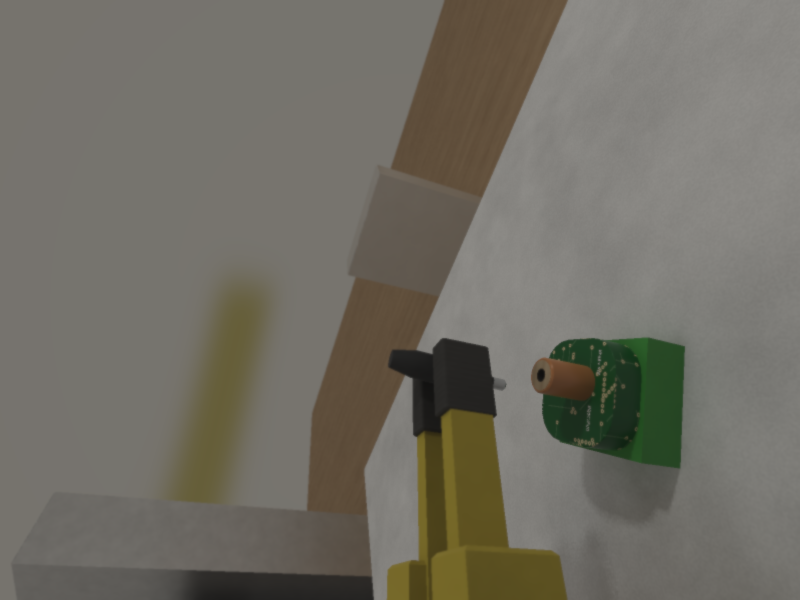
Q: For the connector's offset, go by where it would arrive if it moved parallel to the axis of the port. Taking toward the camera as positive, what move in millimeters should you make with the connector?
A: 5.8 mm
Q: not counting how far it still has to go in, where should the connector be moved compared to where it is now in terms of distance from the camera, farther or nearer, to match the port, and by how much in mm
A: nearer, 5.8 mm
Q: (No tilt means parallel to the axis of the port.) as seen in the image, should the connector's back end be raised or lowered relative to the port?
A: it should be lowered.
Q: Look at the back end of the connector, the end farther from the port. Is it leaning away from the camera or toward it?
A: Away
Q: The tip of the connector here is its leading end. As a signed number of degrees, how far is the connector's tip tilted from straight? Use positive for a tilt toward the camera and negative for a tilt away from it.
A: +7°
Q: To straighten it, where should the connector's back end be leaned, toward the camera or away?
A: It should be leaned toward the camera.
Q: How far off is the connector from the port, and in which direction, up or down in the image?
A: 5.1 mm down
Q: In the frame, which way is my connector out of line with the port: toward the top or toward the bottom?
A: bottom
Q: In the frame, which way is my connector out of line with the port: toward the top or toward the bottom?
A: bottom
